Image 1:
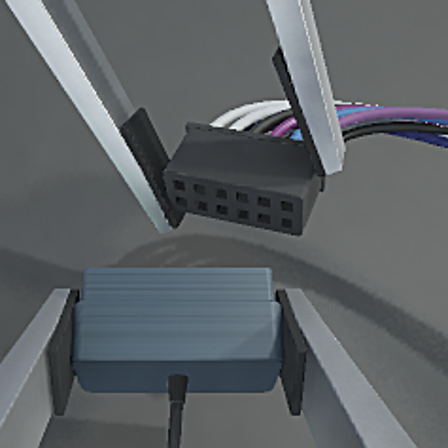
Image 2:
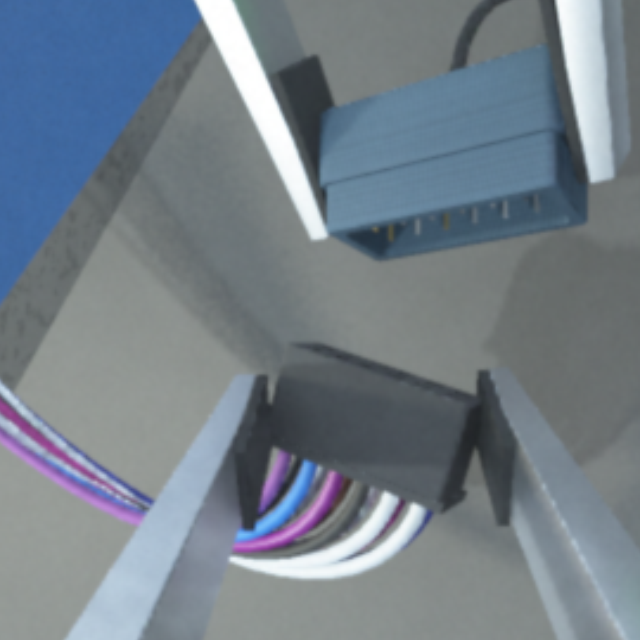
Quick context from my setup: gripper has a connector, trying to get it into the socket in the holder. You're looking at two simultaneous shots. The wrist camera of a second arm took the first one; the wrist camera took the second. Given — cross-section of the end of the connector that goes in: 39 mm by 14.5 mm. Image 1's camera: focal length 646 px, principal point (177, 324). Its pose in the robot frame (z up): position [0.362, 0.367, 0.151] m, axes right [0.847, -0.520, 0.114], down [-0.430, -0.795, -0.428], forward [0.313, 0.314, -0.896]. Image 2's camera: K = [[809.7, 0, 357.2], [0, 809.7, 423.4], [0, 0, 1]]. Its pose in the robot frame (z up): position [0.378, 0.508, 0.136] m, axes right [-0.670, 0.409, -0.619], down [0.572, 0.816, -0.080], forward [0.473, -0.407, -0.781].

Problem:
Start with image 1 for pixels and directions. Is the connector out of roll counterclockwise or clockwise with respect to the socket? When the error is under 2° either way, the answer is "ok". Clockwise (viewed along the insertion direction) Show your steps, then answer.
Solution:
Across its leading end, its midline runs from (165, 190) to (303, 218)
Matched to the socket, that would run from (164, 182) to (301, 226)
So it's rolled about 9° clockwise
Final answer: Clockwise
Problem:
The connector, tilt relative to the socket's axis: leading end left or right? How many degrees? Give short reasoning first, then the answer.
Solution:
Leading end at (231, 204)
20 mm back along its center line: (255, 155)
If it were straight, that would be at (229, 143)
The difference has a component of 26.7 px right
At about 3.56 px/mm, that's 26.7 / 3.56 = 7.5 mm
Its tail end leans asin(7.5 / 20) = 22° that way, so its leading end points left
Final answer: Left, 22°
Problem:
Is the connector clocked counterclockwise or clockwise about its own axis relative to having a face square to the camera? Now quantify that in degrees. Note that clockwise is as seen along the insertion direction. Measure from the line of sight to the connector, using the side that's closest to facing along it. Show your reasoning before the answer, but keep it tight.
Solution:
Across its leading end, its midline runs from (165, 190) to (303, 218)
Square to the camera, that would run from (166, 171) to (296, 236)
So it's rolled about 22° clockwise
Final answer: Clockwise, 22°
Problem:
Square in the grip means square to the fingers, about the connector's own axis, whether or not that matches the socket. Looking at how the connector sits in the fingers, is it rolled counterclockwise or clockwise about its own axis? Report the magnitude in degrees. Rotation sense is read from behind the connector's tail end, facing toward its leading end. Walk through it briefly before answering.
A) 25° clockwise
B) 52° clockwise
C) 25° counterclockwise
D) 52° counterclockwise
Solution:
Across its leading end, its midline runs from (165, 190) to (303, 218)
Square in the fingers, that would run from (174, 213) to (297, 193)
So it's rolled about 25° counterclockwise
Final answer: C
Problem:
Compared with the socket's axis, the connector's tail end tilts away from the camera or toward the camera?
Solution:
Away
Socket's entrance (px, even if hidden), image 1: (177, 286)
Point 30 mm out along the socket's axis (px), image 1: (177, 186)
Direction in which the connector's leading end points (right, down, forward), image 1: [-0.38, 0.77, -0.51]
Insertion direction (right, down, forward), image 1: [0.00, 0.91, -0.41]
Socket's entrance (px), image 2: (454, 228)
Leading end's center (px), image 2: (387, 370)
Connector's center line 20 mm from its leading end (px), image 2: (360, 467)
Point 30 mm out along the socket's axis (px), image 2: (453, 388)
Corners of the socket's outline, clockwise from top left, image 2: (341, 234), (544, 192), (572, 222), (381, 257)
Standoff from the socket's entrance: 25.3 mm
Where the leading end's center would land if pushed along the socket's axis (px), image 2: (389, 243)
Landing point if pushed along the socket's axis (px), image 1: (235, 288)
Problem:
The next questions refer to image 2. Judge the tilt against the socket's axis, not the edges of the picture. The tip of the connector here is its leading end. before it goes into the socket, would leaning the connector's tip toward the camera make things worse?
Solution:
yes
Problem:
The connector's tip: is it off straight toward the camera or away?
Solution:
Toward, by 19°.
